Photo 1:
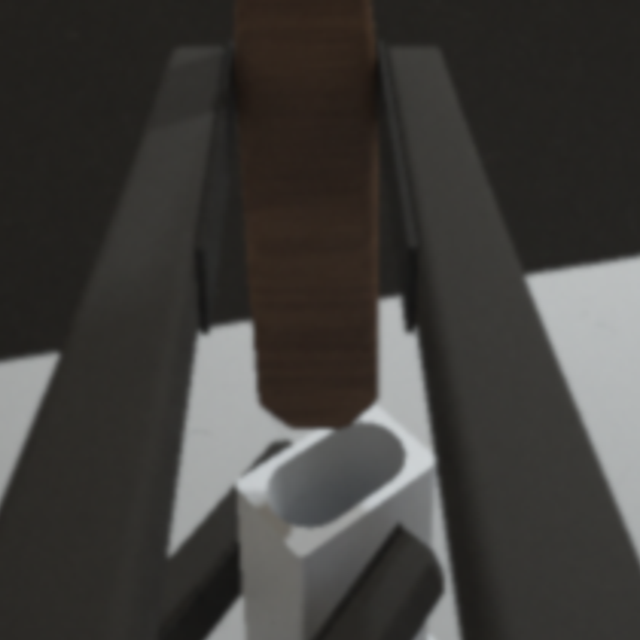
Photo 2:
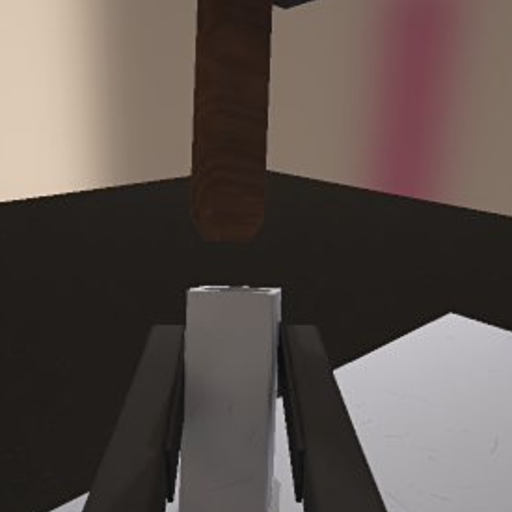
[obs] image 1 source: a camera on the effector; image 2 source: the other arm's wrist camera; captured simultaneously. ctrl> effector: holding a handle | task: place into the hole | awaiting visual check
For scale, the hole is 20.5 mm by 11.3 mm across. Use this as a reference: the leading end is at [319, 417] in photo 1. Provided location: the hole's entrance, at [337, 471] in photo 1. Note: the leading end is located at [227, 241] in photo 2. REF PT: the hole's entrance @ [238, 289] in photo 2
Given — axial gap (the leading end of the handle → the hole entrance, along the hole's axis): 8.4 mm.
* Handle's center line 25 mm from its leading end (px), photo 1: [312, 260]
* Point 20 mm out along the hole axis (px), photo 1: [336, 352]
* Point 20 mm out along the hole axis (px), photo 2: [243, 175]
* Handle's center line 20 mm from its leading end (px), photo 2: [231, 125]
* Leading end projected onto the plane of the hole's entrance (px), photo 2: [225, 288]
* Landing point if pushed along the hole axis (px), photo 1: [319, 465]
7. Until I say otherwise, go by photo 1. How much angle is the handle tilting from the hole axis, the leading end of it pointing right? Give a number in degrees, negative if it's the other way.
1
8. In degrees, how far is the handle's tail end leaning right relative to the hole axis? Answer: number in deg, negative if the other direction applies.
-1
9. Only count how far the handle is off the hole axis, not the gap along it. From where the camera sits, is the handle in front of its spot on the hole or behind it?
behind
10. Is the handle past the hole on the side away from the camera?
Yes
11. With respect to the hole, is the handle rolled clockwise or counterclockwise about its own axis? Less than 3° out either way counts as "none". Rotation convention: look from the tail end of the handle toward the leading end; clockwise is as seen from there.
Clockwise
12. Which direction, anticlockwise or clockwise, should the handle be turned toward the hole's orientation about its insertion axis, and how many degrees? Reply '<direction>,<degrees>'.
anticlockwise,38
